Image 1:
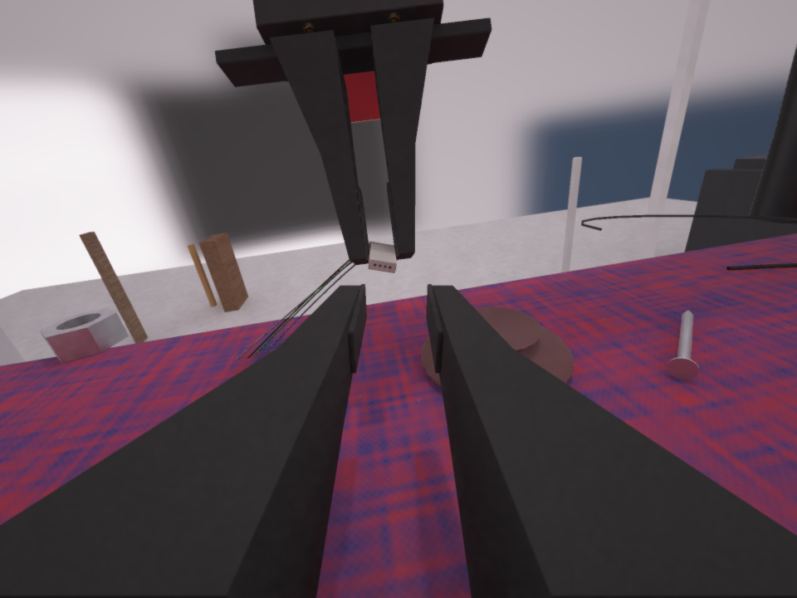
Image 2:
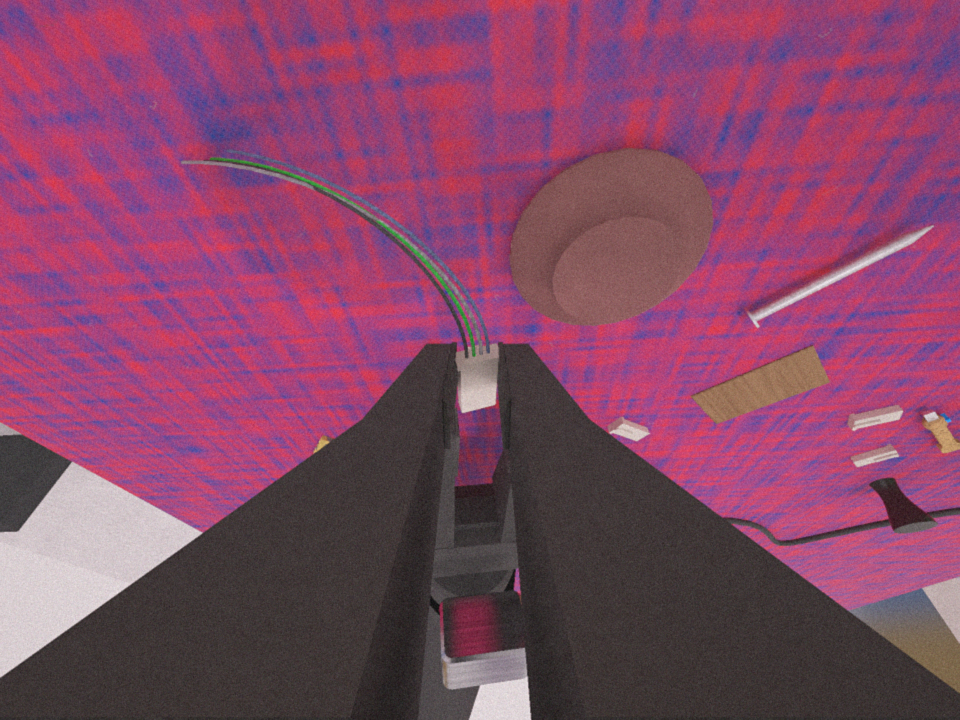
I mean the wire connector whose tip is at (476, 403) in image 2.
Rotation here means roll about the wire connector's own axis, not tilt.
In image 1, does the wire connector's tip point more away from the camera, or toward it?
toward

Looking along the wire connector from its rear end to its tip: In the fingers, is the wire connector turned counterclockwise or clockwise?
counterclockwise

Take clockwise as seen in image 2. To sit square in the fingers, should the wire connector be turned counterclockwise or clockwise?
clockwise
